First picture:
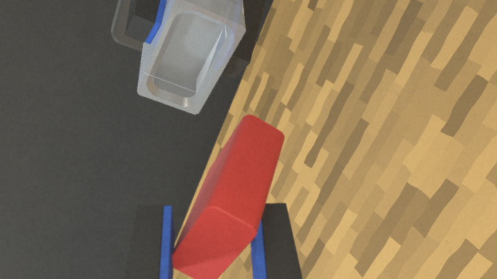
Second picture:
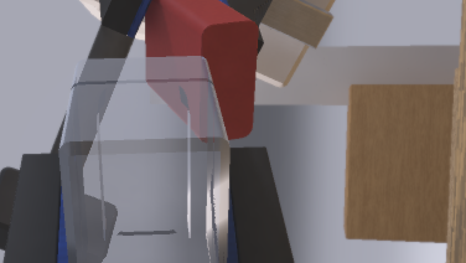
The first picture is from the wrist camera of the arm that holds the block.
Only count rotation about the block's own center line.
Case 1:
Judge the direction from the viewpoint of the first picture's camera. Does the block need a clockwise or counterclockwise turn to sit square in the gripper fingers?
counterclockwise
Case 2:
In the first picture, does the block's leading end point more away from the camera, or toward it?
away
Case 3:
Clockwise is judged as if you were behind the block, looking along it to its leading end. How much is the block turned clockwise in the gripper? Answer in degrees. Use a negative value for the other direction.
+26
